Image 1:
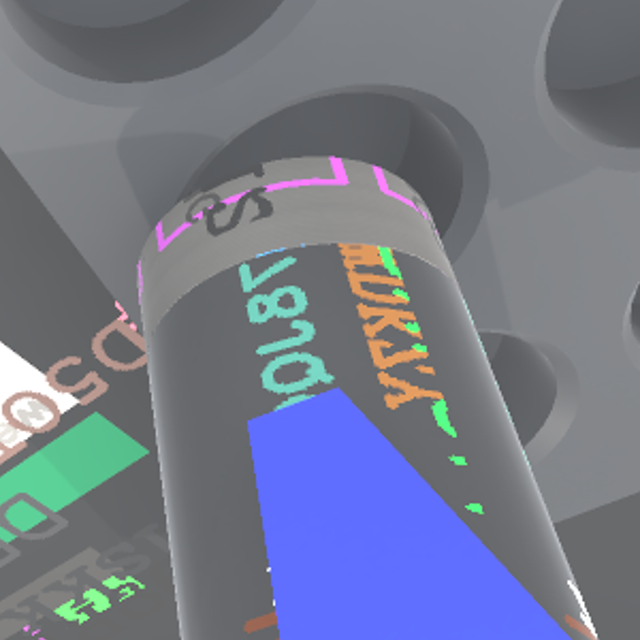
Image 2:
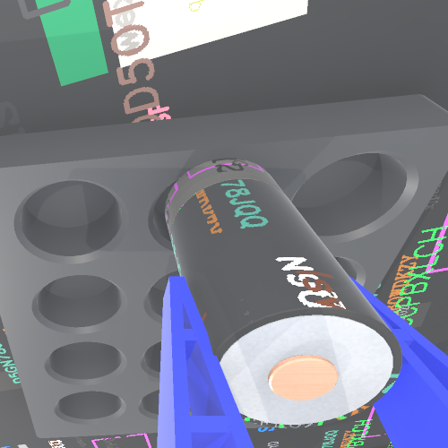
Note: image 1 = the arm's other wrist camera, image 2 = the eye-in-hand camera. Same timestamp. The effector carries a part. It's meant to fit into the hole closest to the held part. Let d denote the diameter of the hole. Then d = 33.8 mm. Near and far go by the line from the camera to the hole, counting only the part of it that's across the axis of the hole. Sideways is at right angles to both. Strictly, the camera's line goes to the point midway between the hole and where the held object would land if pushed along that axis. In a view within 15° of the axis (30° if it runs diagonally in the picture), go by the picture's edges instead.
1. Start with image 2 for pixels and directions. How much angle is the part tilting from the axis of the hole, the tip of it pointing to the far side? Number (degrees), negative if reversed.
11

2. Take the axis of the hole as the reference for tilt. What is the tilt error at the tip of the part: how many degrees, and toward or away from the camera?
11° away from the camera

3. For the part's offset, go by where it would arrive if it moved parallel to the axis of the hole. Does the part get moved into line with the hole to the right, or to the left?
left

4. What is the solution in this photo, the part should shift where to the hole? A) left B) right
A

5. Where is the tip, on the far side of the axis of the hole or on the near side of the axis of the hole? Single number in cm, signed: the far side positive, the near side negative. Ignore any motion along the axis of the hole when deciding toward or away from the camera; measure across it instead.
-0.47
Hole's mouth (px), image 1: (322, 227)
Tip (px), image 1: (278, 261)
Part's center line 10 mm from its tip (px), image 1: (294, 324)
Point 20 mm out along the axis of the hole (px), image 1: (388, 332)
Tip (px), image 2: (220, 207)
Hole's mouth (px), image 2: (207, 213)
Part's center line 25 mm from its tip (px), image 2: (243, 256)
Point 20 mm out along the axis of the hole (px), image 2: (227, 259)
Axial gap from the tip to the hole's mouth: 0.40 cm
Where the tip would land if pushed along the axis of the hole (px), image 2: (216, 198)
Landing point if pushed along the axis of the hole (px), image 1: (268, 242)

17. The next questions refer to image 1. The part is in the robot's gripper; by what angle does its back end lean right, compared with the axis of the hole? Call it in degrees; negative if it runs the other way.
-10

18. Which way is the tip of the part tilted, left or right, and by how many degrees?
Right, 10 degrees
